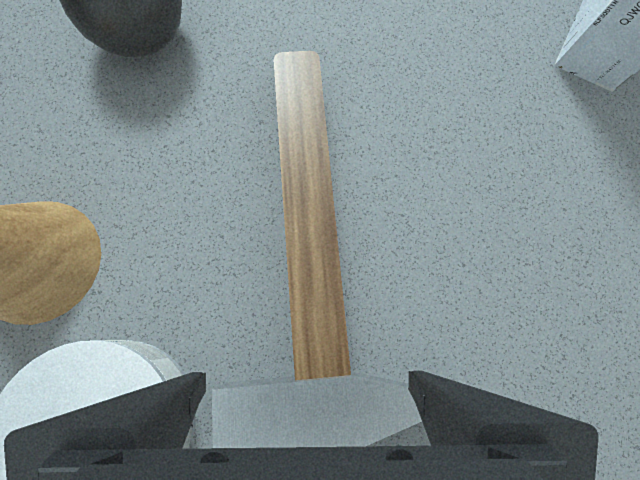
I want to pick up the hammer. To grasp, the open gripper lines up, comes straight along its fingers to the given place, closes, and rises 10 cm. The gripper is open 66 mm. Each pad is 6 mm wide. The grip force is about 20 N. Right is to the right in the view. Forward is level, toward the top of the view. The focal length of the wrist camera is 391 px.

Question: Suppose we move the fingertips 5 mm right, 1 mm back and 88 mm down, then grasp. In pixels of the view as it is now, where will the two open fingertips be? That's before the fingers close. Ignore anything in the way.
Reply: [255, 365] and [376, 364]

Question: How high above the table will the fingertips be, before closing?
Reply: 7 mm

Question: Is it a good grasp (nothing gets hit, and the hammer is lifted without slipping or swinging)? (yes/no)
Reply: no
